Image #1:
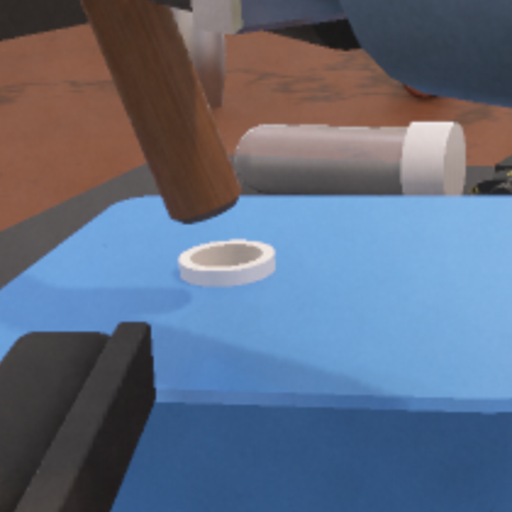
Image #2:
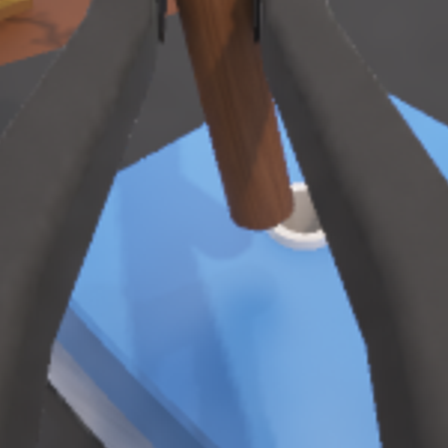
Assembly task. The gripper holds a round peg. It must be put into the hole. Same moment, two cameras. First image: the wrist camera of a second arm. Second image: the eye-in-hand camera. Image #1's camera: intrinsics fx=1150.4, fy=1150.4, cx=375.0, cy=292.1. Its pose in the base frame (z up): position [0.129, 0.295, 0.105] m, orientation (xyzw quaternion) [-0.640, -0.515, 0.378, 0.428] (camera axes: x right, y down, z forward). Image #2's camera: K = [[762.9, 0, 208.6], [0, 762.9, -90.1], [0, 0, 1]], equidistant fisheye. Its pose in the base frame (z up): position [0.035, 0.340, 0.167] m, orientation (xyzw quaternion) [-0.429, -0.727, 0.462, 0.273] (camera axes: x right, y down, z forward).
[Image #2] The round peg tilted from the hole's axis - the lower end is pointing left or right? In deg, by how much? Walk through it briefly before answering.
Lower end at (263, 215)
30 mm back along its center line: (234, 88)
If it were straight, that would be at (271, 102)
The difference has a component of 39.2 px left
At about 5.58 px/mm, that's 39.2 / 5.58 = 7.0 mm
Its tail end leans asin(7.0 / 30) = 13° that way, so its lower end points right
Final answer: right, 13°
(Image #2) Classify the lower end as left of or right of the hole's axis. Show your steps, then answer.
Lower end at (263, 215), hole at (304, 211)
Gap along the axis ≈ 13.2 mm
Pushed straight in, it lands at (260, 255)
Its miss has a component of 38.5 px left
Scale that way ≈ 4.59 px/mm
Offset = 38.5 / 4.59 = 8.4 mm
Final answer: left
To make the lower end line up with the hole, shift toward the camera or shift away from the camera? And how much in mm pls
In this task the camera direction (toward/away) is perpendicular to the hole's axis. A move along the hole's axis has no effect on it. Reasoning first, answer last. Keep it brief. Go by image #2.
Image #2: lower end at (263, 215), hole at (304, 211)
Image #1: lower end at (209, 212), hole at (226, 255)
Let g be the gap along the axis, d the offset away from image #2's camera, and s the offset to the right in image #2
s ≈ -8.4 mm
In image #2 it looks -1.7 mm out along the axis: 0.68 g + 0.74 d + 0.03 s = -1.7
In image #1 it looks 7.5 mm out along the axis: 0.95 g + 0.29 d + 0.12 s = 7.5
Solving: g = 13.3 mm, d = -14.2 mm
Final answer: away, 14.2 mm
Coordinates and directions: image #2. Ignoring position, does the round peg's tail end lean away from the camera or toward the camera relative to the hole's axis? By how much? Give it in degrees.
away, 9°
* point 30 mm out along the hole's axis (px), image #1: (212, 96)
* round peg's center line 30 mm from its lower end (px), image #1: (141, 43)
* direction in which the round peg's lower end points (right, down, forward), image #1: [0.32, 0.89, 0.33]
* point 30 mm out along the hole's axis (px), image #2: (315, 111)
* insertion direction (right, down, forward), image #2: [0.00, 0.91, 0.43]
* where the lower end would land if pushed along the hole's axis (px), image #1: (216, 285)
